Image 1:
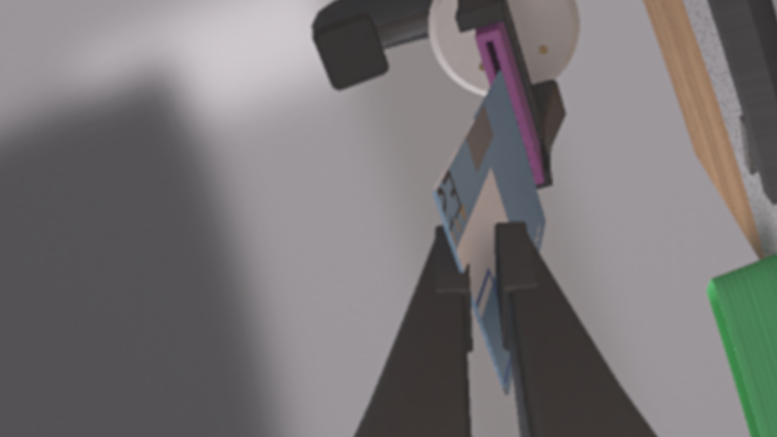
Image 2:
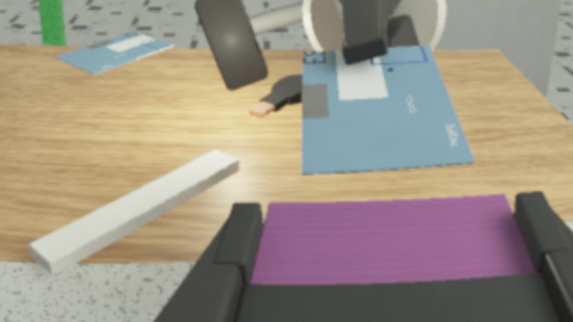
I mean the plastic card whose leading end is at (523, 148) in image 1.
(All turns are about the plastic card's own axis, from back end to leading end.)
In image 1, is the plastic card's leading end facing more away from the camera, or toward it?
Away
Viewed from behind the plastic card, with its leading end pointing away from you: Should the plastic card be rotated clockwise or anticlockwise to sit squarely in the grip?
Clockwise
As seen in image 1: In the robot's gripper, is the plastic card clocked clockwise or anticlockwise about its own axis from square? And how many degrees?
Anticlockwise, 14.9 degrees
